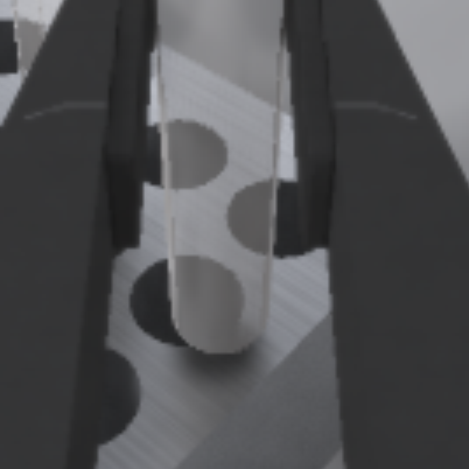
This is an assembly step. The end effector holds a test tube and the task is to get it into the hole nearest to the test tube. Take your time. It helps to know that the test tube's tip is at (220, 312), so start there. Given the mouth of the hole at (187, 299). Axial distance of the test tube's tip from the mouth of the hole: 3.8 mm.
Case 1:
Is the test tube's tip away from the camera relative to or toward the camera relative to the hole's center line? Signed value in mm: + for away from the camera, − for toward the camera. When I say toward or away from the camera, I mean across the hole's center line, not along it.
-6
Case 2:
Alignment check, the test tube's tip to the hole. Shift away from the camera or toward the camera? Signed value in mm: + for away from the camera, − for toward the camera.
6
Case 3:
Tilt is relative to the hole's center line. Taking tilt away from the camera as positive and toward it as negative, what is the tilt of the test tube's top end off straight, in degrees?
-10°
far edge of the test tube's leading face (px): (220, 273)
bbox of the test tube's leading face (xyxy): [176, 273, 264, 352]
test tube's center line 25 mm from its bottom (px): (220, 218)
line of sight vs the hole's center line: 39 deg
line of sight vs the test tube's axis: 29 deg
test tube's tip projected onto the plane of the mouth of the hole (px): (220, 328)
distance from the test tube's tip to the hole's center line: 8 mm
